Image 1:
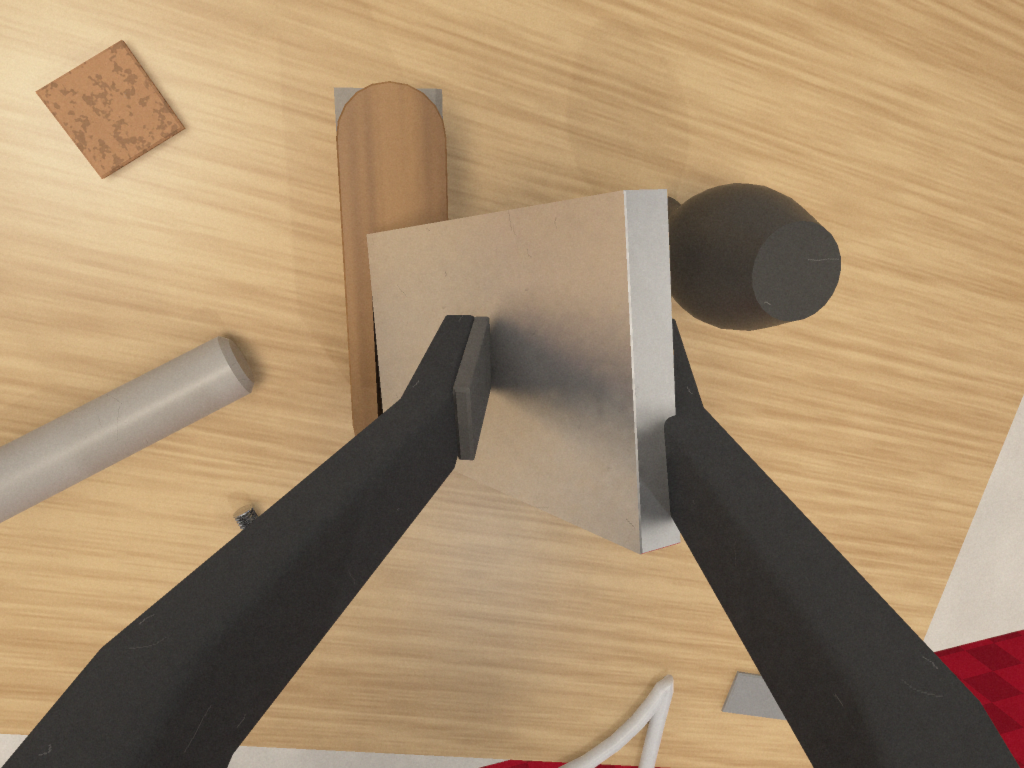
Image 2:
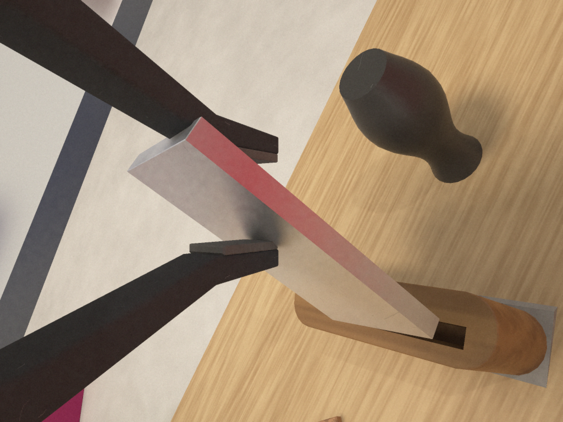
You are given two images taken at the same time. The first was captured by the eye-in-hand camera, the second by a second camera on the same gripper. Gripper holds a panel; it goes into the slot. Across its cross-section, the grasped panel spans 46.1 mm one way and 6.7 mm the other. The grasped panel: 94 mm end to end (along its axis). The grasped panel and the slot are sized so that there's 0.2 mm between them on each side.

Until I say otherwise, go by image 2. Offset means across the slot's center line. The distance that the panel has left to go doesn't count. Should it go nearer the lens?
Yes
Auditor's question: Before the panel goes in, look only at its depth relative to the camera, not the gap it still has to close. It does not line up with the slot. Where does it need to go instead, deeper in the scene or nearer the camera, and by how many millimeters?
Nearer the camera, 2 mm
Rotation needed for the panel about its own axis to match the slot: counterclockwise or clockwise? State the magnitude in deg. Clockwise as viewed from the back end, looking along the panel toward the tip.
1° clockwise
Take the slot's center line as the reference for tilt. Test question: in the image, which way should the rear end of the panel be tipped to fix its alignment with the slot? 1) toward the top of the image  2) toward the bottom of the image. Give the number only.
2
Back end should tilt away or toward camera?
toward
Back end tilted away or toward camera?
away
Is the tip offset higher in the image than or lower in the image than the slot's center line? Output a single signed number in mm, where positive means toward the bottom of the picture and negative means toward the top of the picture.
0
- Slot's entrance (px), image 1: (389, 337)
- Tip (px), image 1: (390, 337)
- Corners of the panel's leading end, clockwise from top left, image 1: (366, 234), (394, 232), (412, 434), (385, 439)
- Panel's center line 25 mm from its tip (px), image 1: (435, 343)
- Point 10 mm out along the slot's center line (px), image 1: (390, 347)
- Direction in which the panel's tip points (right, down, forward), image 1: [-0.49, -0.10, 0.87]
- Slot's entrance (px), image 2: (401, 324)
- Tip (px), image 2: (380, 319)
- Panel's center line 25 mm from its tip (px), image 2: (332, 282)
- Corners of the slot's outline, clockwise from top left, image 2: (353, 303), (466, 327), (463, 350), (349, 321)
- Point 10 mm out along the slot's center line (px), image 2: (385, 320)
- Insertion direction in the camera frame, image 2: [0.73, 0.27, 0.63]
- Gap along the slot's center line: 10 mm
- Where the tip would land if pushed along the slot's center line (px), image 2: (396, 322)
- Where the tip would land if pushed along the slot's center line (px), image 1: (388, 328)
